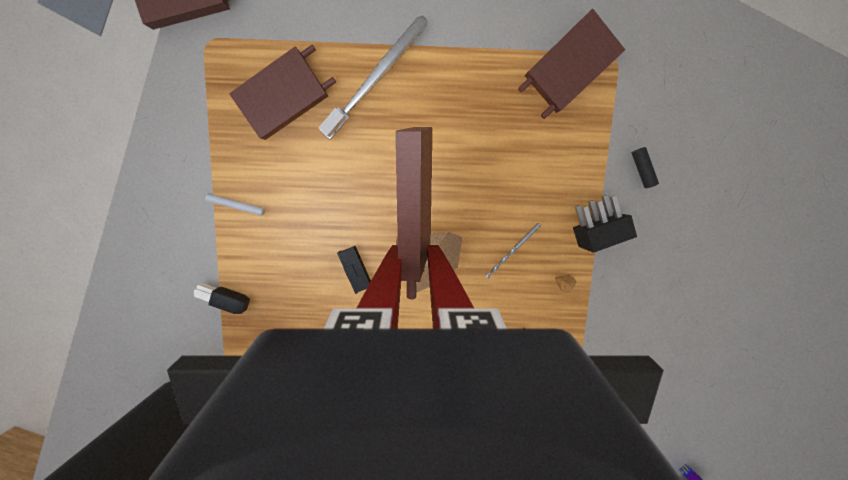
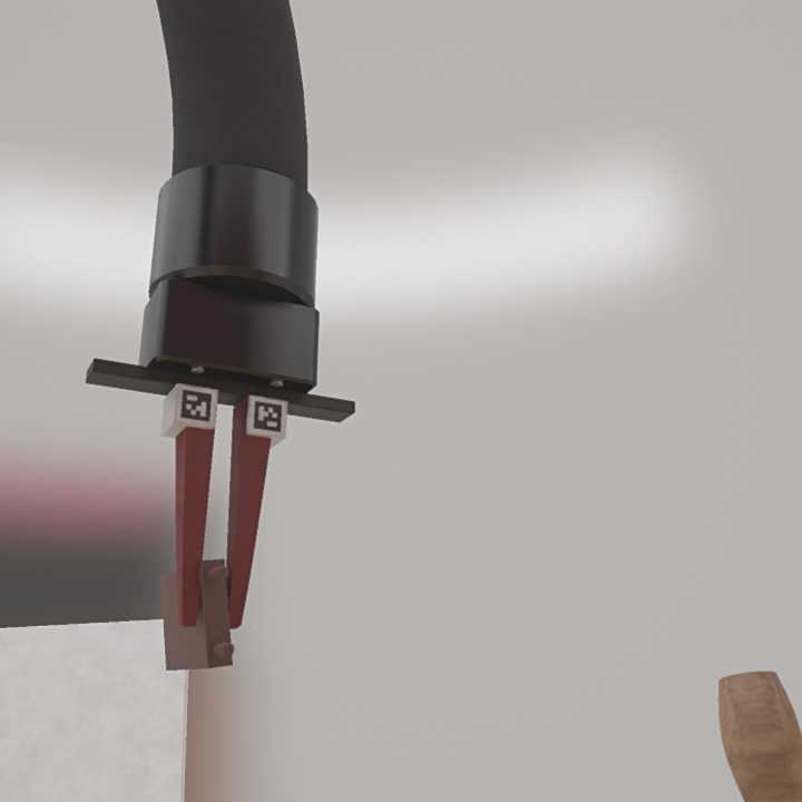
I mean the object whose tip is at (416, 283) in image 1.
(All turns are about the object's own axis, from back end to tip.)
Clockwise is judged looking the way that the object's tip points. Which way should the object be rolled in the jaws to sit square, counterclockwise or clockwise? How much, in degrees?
9° counterclockwise
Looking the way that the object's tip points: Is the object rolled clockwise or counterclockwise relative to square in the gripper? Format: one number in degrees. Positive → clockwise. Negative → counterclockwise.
9
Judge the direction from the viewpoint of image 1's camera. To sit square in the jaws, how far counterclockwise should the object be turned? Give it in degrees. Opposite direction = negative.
9
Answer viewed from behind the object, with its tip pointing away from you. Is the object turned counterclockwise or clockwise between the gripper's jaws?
Clockwise
